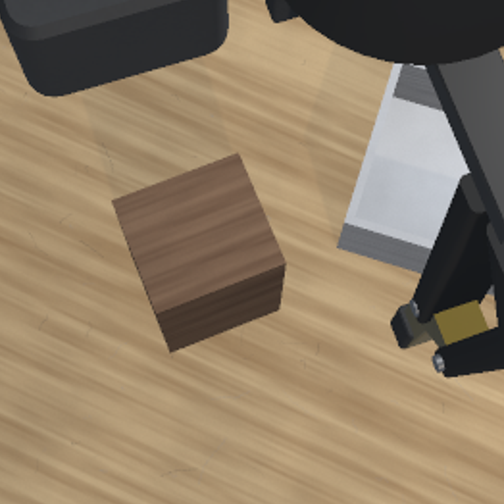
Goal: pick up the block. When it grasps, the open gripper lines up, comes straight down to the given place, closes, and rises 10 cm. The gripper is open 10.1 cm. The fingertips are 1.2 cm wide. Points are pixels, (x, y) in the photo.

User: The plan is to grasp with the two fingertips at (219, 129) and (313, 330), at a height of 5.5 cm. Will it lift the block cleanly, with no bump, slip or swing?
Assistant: Yes.
